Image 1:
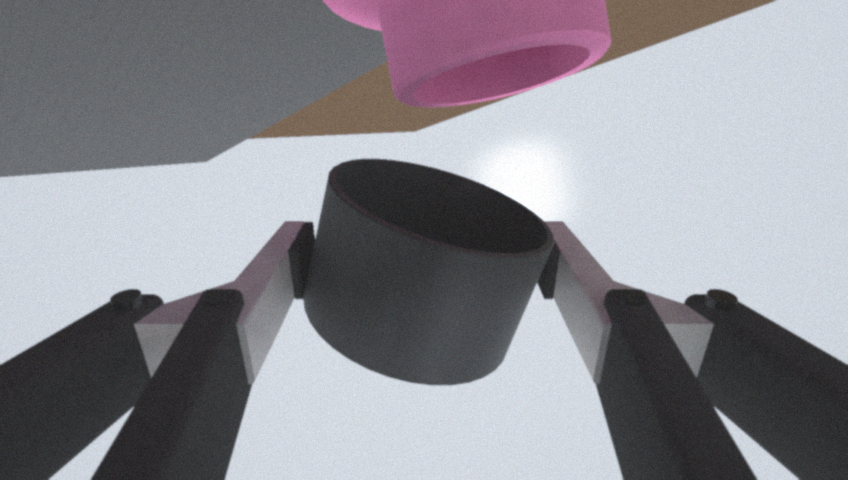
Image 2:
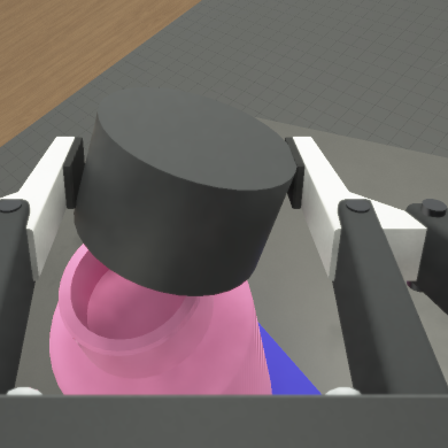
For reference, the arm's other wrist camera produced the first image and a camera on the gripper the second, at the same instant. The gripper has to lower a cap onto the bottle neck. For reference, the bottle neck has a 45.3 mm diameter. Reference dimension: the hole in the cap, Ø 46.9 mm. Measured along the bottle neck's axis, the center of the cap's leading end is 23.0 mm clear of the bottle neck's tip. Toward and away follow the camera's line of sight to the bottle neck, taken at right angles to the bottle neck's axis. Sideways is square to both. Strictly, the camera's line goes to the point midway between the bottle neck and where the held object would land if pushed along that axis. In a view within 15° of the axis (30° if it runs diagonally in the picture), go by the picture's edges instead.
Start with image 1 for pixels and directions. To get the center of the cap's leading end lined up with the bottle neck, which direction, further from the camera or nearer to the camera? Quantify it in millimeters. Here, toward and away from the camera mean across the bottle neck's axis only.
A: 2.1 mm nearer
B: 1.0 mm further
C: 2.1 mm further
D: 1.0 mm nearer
C
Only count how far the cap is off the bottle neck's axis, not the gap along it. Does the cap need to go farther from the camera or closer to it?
Farther from the camera, by 2.1 mm.
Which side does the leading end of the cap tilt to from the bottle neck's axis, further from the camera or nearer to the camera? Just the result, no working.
Nearer
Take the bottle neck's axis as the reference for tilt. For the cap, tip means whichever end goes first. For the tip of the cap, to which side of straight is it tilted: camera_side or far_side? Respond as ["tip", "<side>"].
["tip", "camera_side"]
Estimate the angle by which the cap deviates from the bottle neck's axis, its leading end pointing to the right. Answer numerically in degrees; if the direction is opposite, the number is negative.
+28
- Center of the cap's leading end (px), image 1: (443, 199)
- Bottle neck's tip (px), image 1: (498, 78)
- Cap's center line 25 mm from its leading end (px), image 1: (413, 295)
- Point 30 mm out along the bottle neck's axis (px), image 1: (523, 217)
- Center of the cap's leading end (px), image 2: (167, 227)
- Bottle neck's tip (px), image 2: (130, 277)
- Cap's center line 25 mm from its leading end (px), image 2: (193, 146)
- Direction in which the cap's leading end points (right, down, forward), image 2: [-0.27, 0.88, 0.38]
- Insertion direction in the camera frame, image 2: [0.19, 0.72, 0.67]
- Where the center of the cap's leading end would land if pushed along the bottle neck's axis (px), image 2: (184, 272)
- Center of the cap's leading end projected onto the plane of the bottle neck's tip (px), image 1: (423, 93)
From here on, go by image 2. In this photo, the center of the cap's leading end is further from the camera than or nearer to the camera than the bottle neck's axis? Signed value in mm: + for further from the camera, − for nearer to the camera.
-6.4
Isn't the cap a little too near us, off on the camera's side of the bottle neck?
Yes
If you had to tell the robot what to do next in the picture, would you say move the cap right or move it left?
I'd say move it left.
